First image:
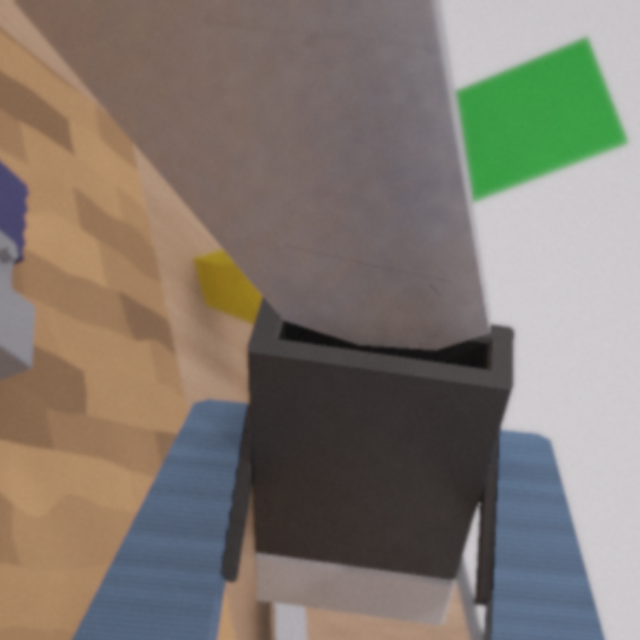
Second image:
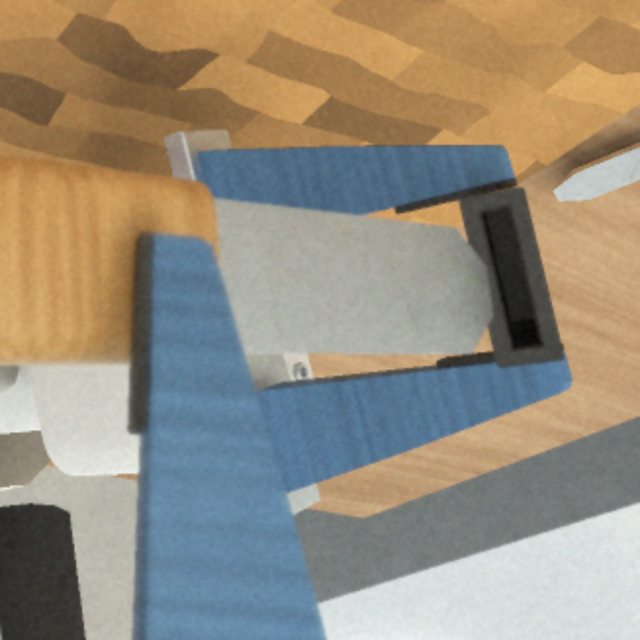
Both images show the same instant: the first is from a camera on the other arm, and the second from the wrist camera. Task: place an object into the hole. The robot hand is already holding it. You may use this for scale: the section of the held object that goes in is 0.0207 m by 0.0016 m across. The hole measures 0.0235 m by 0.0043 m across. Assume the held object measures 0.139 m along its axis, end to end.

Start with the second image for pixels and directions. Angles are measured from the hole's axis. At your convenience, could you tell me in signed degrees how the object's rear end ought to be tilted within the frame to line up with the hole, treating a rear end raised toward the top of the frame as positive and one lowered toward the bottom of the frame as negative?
-5.2°
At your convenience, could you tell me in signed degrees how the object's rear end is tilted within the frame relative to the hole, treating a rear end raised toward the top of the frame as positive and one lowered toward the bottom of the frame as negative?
+5.2°
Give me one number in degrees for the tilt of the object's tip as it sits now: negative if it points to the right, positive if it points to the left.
-31.2°
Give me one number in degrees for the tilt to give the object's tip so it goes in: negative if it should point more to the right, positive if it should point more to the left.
+31.2°
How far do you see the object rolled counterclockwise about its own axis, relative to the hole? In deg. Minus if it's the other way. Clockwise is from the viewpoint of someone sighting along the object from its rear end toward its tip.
-1.9
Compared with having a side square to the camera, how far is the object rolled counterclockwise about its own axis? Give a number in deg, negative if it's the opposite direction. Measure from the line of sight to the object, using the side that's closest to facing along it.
10.4
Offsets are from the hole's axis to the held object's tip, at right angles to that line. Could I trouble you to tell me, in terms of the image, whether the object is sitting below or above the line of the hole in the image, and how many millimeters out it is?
Below, 2.3 mm
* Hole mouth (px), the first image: [385, 338]
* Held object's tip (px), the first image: [397, 343]
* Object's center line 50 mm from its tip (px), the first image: [247, 46]
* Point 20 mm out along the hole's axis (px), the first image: [404, 187]
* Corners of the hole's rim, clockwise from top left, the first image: [285, 310], [488, 340], [487, 367], [278, 336]
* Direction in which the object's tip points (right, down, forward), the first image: [0.15, 0.23, 0.96]
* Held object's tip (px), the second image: [487, 292]
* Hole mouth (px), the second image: [510, 278]
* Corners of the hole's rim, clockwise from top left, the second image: [480, 212], [508, 207], [541, 345], [512, 348]
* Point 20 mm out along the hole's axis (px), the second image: [511, 288]
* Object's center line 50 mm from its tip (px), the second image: [278, 278]
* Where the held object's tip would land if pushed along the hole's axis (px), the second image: [488, 290]
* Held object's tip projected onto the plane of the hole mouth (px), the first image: [395, 364]
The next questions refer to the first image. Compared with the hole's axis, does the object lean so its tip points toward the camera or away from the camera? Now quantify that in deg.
Away, 29.7 degrees
